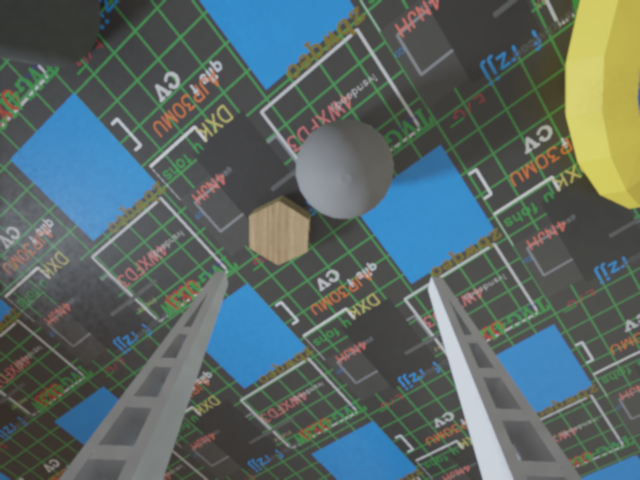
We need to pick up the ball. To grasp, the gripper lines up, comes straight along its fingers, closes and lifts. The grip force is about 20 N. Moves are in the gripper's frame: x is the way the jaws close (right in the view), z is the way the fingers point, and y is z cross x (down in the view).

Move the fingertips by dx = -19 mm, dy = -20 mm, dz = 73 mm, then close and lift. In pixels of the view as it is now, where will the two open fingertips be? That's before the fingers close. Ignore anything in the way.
[220, 152] and [365, 154]

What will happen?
A finger hits the ball on the way in.

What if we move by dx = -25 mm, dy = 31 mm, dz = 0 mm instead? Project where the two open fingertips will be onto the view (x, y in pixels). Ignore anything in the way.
[179, 333] and [355, 338]
